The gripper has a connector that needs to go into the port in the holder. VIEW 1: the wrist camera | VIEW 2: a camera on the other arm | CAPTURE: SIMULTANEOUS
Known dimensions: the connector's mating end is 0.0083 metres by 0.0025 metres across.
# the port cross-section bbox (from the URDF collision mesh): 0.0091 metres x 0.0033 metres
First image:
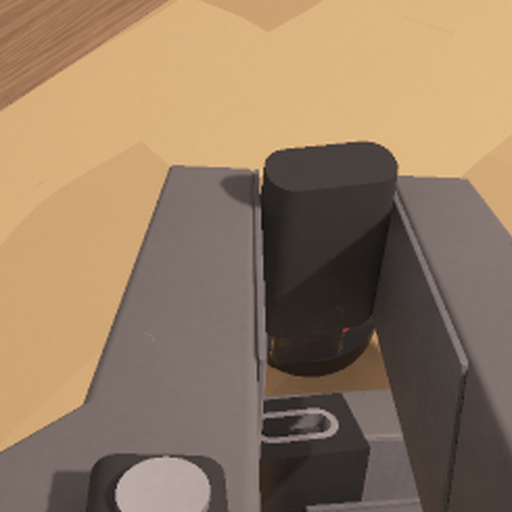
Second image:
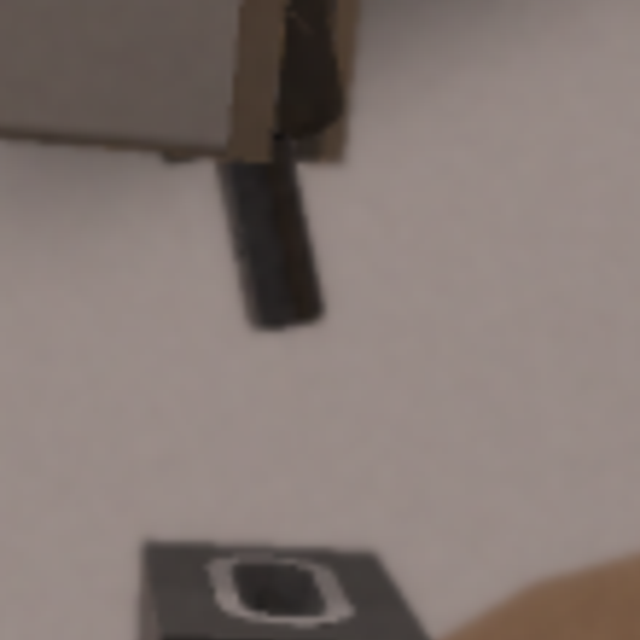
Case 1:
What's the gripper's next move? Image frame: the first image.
Tilt the connector's rear end 16.3 degrees away from the camera, pivoting on its leading end. Then slide it straight in.
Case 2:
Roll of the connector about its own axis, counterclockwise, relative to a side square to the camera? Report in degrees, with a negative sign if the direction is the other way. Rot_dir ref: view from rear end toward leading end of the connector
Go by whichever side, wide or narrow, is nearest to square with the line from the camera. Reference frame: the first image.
22.6
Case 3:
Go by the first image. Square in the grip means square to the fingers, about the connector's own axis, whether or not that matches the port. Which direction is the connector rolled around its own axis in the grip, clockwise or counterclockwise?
counterclockwise
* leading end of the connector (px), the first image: (306, 353)
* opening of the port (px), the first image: (294, 425)
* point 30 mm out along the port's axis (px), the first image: (327, 193)
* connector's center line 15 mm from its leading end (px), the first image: (319, 258)
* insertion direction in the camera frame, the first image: [-0.12, 0.96, 0.26]
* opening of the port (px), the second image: (277, 589)
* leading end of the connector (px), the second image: (287, 326)
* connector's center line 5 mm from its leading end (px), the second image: (260, 195)
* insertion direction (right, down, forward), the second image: [-0.06, 0.98, 0.16]
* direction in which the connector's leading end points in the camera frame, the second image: [0.20, 0.98, 0.06]
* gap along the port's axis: 10.1 mm
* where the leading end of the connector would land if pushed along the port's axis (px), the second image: (268, 589)
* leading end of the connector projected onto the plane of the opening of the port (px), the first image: (295, 427)
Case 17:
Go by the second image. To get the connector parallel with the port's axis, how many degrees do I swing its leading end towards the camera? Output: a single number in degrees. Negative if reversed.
-4.9
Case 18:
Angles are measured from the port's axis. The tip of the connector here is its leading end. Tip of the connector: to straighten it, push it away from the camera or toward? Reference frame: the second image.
Away
